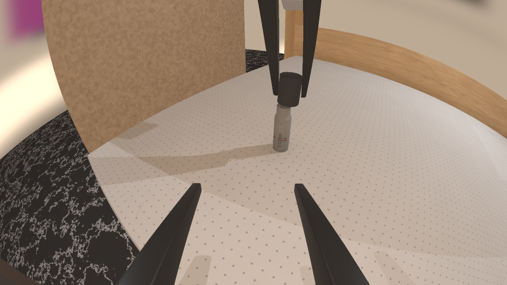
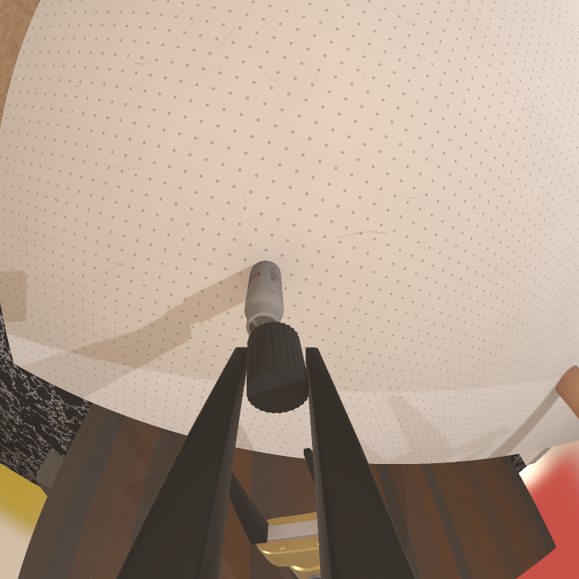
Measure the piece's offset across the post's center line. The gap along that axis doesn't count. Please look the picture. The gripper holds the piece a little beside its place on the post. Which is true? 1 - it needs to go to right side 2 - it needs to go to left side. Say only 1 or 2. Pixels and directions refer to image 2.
2
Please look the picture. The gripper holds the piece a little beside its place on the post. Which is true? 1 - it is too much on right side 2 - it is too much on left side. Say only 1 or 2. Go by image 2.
1
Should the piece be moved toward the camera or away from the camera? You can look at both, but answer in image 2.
toward the camera
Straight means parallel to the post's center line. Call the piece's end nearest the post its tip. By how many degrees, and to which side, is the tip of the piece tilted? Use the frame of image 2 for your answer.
2.5° to the left
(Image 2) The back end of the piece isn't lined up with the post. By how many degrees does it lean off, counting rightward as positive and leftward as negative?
+2.5°
